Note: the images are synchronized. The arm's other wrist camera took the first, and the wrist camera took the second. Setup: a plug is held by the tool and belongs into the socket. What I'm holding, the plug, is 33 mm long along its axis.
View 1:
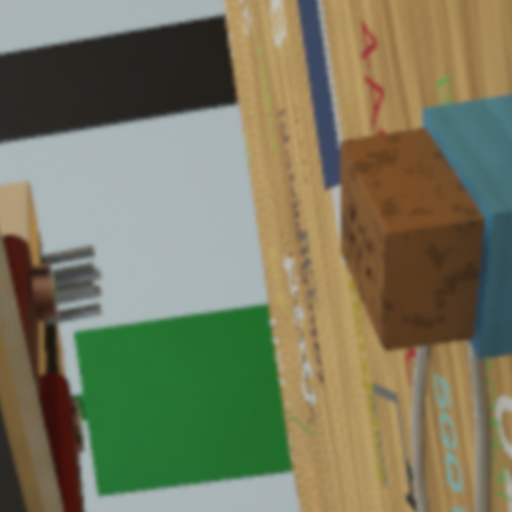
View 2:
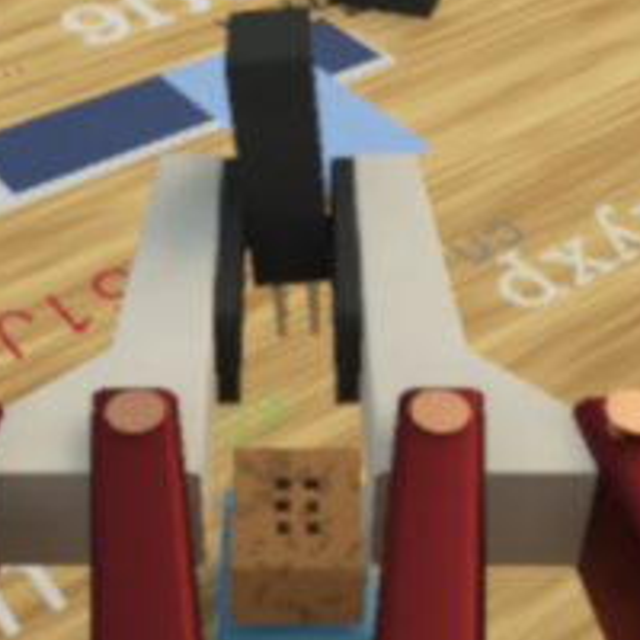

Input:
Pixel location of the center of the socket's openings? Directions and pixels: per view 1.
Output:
[360, 243]
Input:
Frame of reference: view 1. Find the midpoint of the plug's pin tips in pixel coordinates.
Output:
[97, 279]
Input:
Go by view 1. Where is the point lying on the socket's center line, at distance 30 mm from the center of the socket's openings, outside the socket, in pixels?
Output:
[101, 282]
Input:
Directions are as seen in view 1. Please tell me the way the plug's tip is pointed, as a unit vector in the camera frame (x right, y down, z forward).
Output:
[0.96, -0.18, -0.22]
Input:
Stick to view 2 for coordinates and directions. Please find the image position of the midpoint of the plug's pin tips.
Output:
[299, 312]
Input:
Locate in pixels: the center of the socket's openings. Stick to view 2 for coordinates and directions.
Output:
[297, 505]
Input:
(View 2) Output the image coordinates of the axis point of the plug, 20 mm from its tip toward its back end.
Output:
[281, 153]
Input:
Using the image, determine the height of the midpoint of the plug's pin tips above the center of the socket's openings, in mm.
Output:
30.5 mm
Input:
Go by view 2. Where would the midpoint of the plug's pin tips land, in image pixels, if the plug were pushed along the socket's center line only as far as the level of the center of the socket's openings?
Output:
[297, 501]
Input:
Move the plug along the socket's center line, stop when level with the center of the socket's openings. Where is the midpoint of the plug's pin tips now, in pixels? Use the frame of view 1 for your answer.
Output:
[358, 240]
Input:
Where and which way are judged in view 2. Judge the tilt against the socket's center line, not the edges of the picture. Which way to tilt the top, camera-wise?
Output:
Toward the camera.
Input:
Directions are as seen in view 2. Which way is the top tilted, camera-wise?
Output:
Away from the camera.
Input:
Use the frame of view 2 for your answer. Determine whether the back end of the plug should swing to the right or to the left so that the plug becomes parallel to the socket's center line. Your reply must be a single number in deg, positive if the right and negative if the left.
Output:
+5.4
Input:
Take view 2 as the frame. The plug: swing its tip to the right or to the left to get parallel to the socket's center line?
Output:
left
